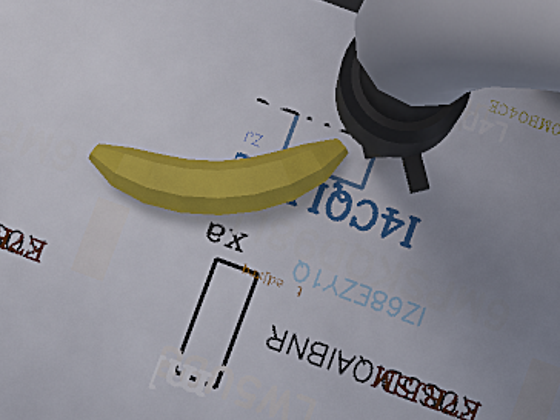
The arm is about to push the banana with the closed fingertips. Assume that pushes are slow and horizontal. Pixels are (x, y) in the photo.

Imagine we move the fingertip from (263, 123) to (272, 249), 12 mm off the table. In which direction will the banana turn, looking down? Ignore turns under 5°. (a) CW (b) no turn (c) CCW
a
